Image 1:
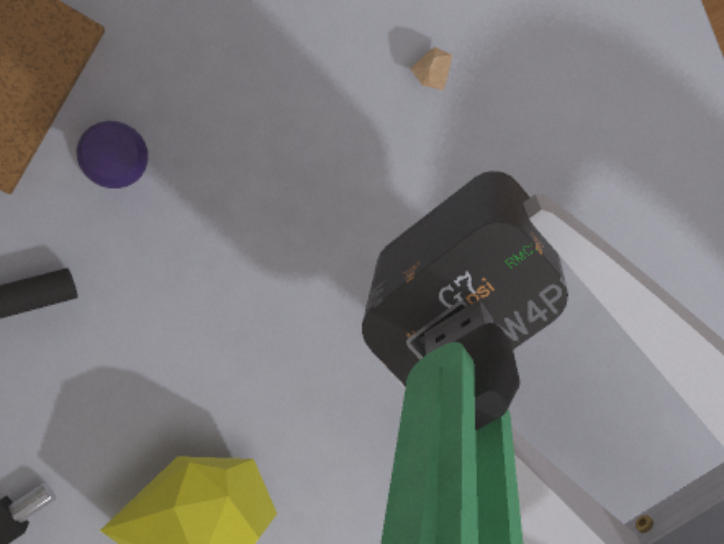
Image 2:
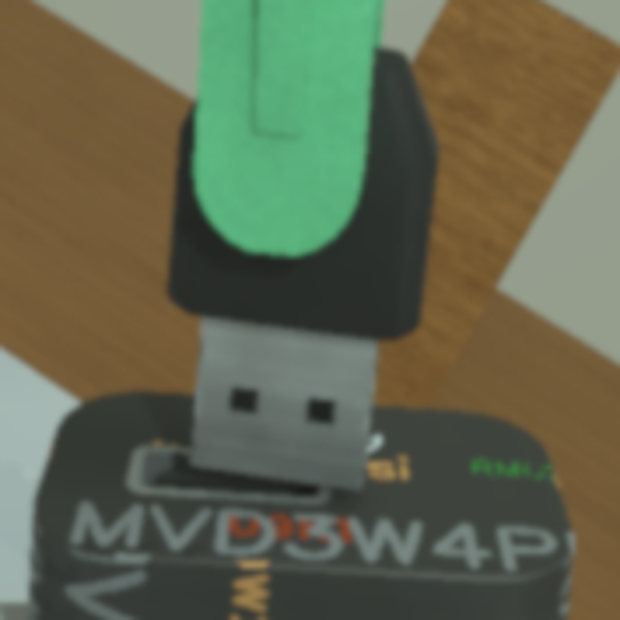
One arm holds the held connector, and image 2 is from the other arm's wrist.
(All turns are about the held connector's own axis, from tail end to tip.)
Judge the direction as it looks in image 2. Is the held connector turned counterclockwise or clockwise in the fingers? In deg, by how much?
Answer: 0°
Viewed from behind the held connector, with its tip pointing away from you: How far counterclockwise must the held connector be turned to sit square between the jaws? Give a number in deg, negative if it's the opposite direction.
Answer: 0
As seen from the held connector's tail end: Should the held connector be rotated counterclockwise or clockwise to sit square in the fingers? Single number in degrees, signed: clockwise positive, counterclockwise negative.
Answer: 0
